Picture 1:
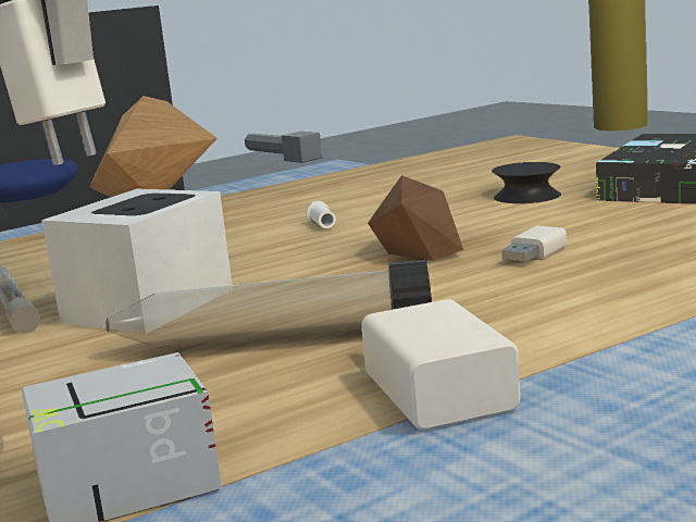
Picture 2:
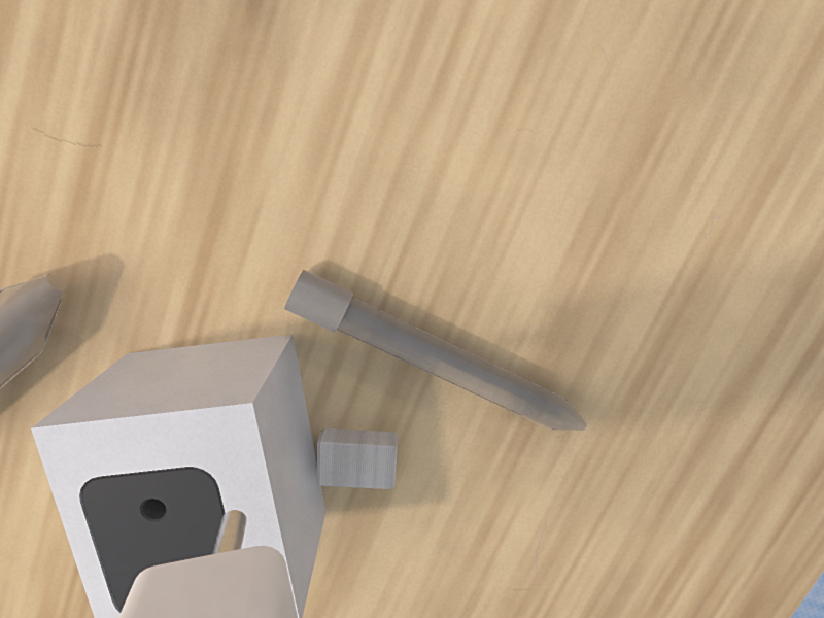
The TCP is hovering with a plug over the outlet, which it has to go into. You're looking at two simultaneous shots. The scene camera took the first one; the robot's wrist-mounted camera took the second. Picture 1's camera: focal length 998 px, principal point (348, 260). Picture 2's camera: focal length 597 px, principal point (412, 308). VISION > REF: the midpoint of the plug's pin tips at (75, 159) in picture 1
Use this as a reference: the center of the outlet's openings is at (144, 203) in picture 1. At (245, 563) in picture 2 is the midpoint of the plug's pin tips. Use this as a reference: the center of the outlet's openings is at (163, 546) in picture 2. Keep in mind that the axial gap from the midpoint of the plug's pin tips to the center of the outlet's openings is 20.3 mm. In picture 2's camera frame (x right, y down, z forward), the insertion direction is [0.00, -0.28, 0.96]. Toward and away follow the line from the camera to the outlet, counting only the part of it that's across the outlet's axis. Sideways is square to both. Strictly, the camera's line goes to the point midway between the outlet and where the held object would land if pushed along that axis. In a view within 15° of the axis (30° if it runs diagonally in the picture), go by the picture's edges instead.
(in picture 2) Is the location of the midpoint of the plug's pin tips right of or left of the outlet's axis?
right

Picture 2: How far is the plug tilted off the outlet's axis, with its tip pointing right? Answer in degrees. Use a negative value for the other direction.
-7

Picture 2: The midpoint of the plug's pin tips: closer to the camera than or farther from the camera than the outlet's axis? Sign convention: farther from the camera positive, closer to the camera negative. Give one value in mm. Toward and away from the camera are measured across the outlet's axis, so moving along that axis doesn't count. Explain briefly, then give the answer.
Picture 2: tip at (245, 563), outlet at (163, 546)
Picture 1: tip at (75, 159), outlet at (144, 203)
Let g be the gap along the axis, d the offset away from picture 2's camera, and s the offset to the right in picture 2
s ≈ 16.1 mm
In picture 2 it looks -3.4 mm out along the axis: 0.68 g + 0.73 d - 0.06 s = -3.4
In picture 1 it looks 22.0 mm out along the axis: 0.98 g + 0.04 d + 0.19 s = 22.0
Solving: g = 20.2 mm, d = -22.2 mm
Answer: -22.2

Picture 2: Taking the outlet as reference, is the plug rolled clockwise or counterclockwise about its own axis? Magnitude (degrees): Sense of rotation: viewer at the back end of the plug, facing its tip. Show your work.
Across its tip, its midline runs from (233, 565) to (256, 560)
Matched to the outlet, that would run from (233, 565) to (256, 560)
So it's rolled about 0°
Answer: 0°

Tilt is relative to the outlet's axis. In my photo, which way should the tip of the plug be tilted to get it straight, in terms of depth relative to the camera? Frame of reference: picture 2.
Toward the camera

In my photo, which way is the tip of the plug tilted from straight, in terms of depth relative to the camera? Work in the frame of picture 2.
Away from the camera
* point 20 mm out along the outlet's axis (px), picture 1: (136, 156)
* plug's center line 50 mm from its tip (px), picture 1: (41, 39)
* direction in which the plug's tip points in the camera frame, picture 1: [0.22, 0.95, 0.20]
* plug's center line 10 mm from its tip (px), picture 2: (238, 602)
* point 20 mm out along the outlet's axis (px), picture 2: (122, 616)
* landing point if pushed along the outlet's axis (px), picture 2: (270, 498)
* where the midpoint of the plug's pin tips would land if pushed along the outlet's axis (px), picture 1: (83, 206)

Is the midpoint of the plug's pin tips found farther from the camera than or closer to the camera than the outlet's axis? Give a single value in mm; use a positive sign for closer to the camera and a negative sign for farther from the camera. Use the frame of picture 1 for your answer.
-11.6
